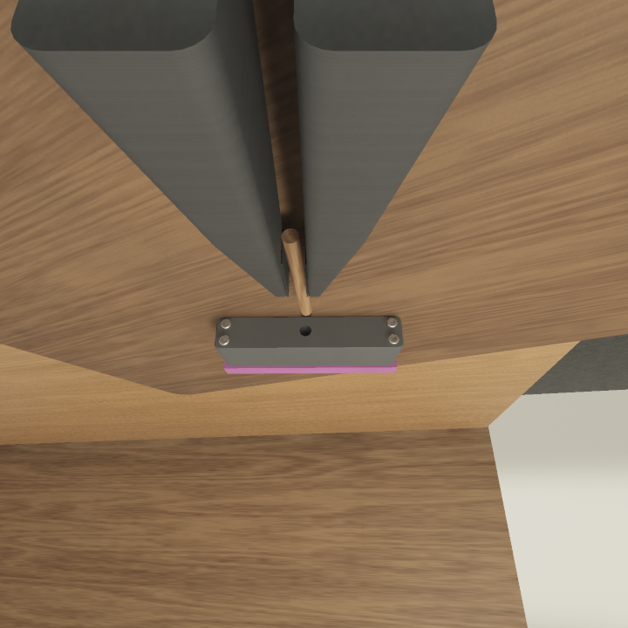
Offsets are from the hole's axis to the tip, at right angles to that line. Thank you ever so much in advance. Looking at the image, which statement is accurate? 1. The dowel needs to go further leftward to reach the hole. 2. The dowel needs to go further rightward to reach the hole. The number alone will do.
1

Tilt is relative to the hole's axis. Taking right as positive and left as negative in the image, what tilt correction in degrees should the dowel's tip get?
-3.1°

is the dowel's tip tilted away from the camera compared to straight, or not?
yes

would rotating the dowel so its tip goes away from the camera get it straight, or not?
no
